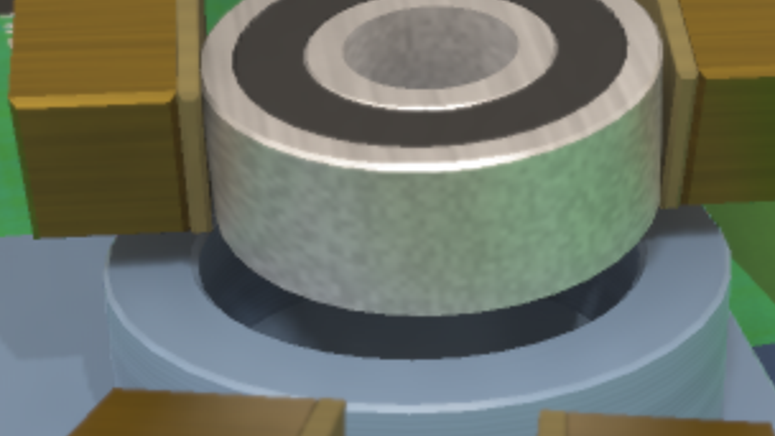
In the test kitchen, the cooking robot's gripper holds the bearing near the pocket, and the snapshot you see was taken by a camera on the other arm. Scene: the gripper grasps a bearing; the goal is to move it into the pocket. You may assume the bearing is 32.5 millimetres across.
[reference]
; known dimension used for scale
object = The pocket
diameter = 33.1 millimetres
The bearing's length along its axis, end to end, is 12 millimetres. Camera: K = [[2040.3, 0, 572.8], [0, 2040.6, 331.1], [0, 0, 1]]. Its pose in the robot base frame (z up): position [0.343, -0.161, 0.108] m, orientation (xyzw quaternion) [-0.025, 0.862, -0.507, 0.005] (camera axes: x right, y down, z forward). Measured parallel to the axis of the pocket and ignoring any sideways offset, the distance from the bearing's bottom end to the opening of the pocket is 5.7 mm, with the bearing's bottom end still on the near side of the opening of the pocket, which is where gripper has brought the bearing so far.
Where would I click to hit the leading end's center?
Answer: [438, 187]
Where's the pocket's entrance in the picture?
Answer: [420, 246]
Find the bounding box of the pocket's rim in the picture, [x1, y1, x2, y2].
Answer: [198, 156, 638, 355]
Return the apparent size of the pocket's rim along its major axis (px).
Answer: 440
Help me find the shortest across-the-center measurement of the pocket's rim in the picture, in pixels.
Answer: 199
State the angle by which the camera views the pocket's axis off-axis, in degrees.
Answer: 63
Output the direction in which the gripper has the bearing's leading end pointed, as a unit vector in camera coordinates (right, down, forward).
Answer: [0.01, 0.81, 0.59]
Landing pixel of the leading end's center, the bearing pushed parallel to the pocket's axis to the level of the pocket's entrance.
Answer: [440, 256]
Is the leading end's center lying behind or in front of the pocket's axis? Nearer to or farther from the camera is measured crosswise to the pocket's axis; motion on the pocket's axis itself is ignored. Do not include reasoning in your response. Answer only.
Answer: In front
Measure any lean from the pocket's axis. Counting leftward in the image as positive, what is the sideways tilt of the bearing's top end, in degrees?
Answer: 2°
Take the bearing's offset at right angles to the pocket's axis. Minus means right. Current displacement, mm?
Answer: -1.5 mm
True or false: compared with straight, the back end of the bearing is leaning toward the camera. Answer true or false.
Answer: true
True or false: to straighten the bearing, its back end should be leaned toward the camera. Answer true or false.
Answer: false
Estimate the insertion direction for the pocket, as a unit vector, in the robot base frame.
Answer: [0.00, 0.00, -1.00]
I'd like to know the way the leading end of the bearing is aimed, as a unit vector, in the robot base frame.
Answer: [-0.02, -0.12, -0.99]
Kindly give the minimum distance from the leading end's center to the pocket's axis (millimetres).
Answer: 2.2
